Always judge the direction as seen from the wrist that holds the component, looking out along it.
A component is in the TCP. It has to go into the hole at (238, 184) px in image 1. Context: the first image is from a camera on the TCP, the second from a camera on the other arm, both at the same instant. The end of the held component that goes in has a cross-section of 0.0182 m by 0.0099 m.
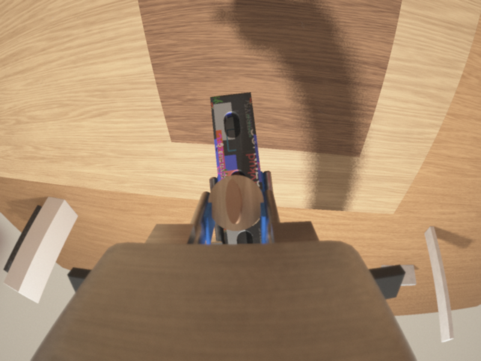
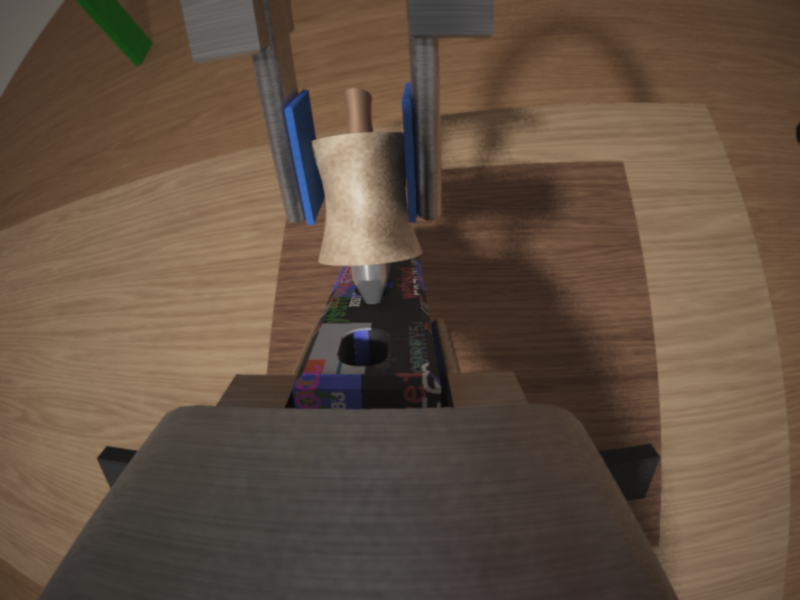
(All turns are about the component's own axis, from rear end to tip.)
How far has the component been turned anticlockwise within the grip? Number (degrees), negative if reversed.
2
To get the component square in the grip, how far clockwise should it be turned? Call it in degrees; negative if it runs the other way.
2
